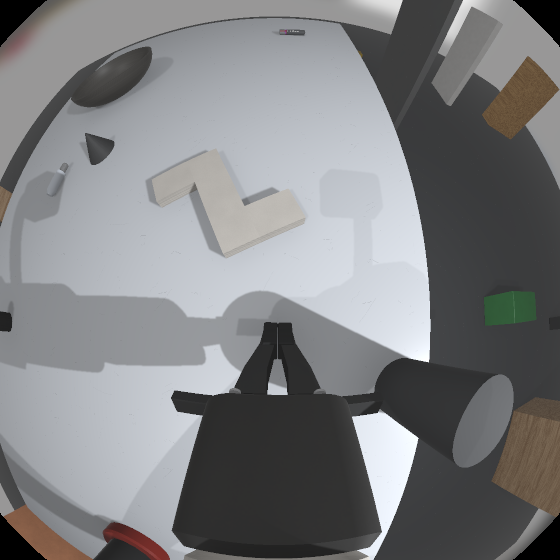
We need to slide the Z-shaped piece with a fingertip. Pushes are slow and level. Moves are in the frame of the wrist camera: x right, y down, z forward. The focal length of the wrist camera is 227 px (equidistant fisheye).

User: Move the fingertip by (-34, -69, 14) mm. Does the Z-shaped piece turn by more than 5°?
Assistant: No.

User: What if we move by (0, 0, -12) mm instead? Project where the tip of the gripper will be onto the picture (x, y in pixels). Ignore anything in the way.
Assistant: (277, 334)

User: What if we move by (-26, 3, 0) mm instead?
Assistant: (240, 334)

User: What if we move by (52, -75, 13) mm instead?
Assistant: (345, 227)

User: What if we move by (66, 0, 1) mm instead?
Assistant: (368, 327)

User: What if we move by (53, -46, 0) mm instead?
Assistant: (354, 263)
